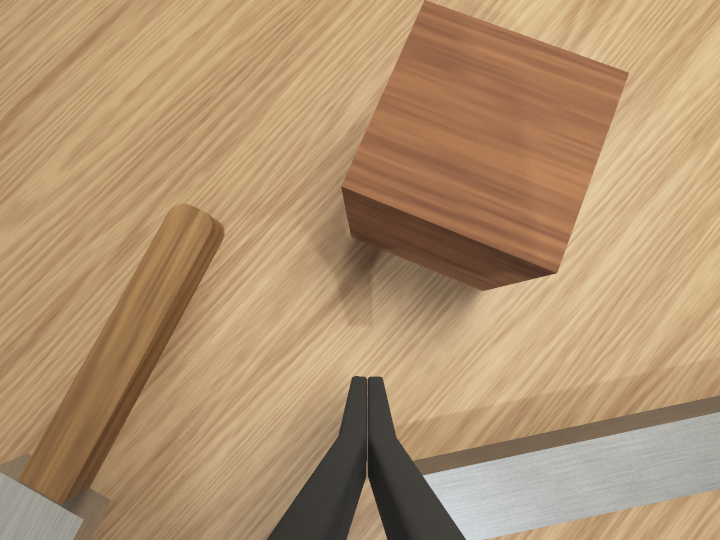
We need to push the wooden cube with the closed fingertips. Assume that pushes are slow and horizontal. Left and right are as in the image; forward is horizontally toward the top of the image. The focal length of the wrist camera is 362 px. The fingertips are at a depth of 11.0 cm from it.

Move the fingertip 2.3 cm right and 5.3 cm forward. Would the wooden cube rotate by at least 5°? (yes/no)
no

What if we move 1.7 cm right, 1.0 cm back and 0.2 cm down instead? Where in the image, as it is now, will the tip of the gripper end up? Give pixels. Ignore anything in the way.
[421, 428]

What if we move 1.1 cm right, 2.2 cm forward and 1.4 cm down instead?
[397, 320]
